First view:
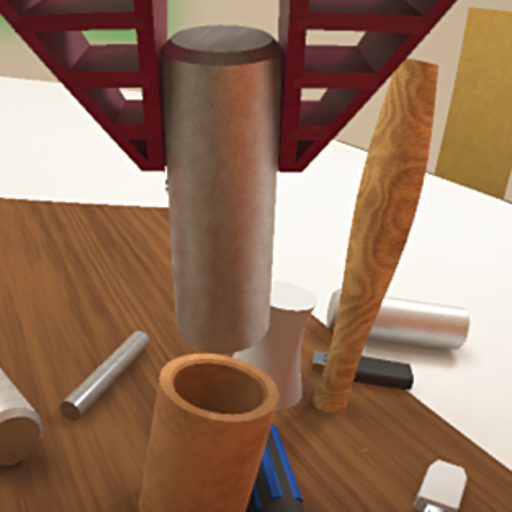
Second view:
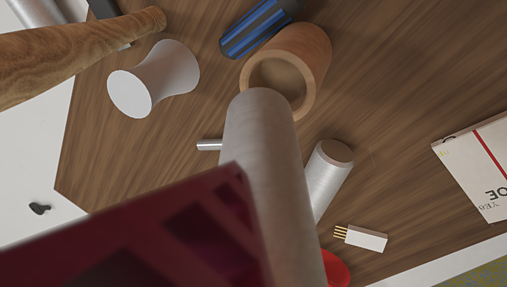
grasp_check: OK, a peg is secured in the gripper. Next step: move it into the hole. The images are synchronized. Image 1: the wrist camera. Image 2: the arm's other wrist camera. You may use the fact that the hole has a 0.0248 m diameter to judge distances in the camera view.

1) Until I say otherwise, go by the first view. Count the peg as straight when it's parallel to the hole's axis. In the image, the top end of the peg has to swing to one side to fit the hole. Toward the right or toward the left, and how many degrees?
Toward the right, 8°

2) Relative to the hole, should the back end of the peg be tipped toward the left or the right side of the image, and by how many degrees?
Toward the right side, 8 degrees

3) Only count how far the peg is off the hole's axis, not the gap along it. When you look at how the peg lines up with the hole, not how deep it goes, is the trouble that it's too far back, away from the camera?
Yes

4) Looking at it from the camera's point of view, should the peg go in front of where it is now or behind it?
front

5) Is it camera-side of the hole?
No.

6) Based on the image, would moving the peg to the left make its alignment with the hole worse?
Yes

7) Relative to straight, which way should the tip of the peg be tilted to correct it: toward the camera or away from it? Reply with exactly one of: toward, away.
toward

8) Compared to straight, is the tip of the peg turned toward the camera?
No
